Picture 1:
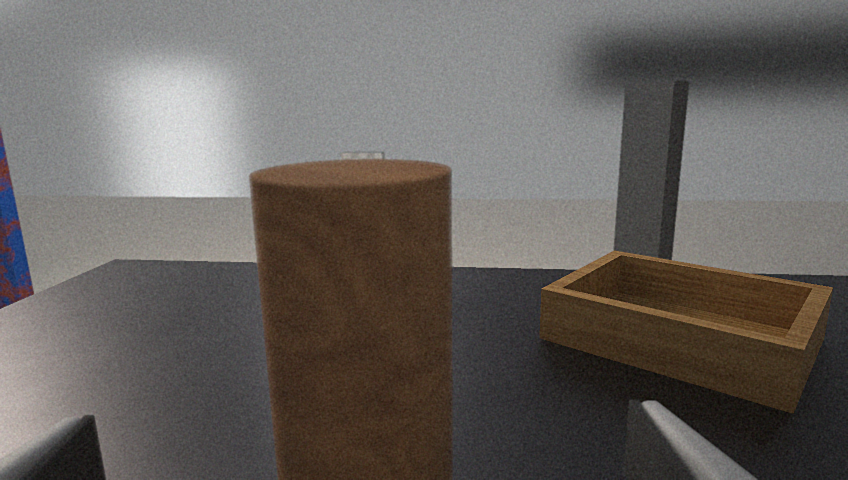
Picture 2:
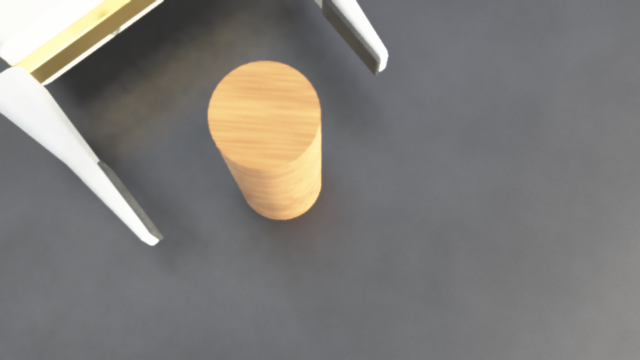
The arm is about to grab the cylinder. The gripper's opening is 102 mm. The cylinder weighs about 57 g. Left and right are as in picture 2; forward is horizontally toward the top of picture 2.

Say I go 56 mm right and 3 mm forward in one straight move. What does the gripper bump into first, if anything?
The cylinder
